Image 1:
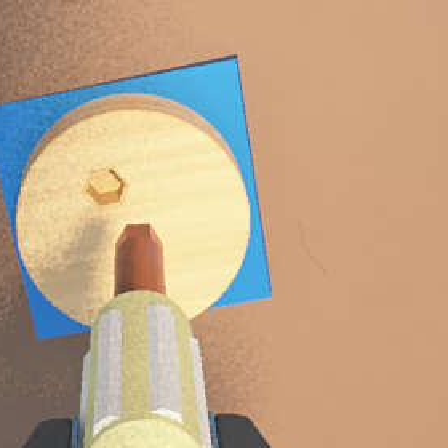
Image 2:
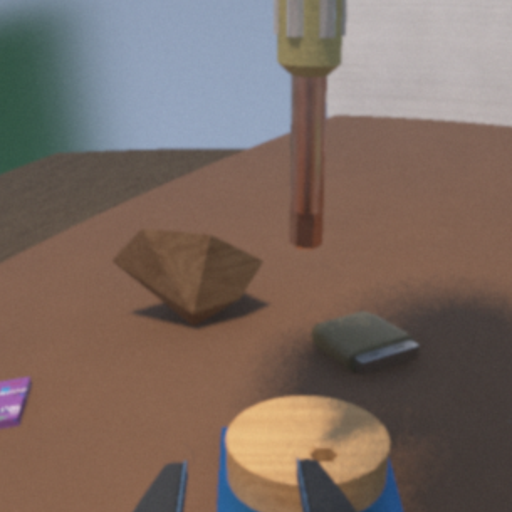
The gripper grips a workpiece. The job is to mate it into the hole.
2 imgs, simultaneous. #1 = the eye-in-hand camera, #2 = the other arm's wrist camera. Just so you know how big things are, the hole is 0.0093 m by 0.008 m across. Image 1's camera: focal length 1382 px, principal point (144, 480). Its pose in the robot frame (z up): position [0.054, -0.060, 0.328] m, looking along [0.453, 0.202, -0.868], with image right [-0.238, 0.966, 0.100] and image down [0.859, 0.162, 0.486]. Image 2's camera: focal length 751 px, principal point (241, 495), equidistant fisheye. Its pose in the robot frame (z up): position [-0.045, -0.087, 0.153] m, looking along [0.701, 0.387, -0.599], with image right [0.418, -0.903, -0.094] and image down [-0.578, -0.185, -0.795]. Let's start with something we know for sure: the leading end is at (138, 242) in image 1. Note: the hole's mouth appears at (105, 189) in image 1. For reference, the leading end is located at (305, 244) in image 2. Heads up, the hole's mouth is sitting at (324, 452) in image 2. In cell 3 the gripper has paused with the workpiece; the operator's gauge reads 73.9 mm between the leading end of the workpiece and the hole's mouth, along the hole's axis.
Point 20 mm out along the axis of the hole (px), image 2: (326, 398)
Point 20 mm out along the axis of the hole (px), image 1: (106, 218)

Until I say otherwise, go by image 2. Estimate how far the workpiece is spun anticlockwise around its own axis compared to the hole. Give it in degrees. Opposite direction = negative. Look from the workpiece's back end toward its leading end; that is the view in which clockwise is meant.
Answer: -9

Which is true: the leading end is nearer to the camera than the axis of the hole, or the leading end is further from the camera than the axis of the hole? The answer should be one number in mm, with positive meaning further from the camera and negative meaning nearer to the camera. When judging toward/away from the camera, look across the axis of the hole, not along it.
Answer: -14

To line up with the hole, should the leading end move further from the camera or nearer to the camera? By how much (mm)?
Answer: Further, 14 mm

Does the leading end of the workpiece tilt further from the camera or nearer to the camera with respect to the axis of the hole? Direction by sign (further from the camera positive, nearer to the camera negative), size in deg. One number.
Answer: 3

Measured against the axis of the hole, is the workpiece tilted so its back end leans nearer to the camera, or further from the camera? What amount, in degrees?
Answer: Nearer, 3 degrees
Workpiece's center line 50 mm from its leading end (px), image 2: (309, 54)

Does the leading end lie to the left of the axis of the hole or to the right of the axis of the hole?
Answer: Left

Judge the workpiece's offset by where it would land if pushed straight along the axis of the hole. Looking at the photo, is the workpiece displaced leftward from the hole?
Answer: Yes
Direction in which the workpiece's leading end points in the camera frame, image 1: [-0.01, -0.45, 0.89]
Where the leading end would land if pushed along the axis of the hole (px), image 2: (300, 476)
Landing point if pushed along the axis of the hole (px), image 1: (130, 128)

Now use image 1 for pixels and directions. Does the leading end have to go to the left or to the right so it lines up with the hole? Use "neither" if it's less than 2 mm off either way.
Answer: Left

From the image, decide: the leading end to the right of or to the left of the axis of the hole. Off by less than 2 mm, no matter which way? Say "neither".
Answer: Right
